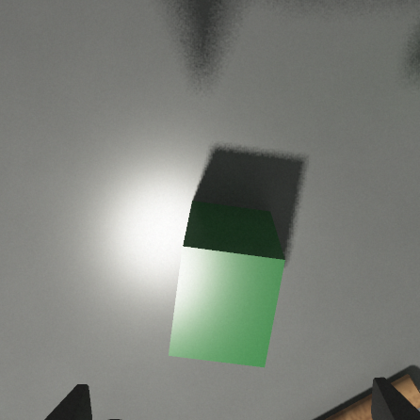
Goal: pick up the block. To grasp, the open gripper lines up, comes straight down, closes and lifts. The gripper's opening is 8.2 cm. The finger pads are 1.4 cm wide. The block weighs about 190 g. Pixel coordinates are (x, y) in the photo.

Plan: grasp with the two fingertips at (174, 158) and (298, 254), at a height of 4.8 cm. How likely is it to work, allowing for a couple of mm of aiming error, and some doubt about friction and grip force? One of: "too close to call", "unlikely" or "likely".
unlikely
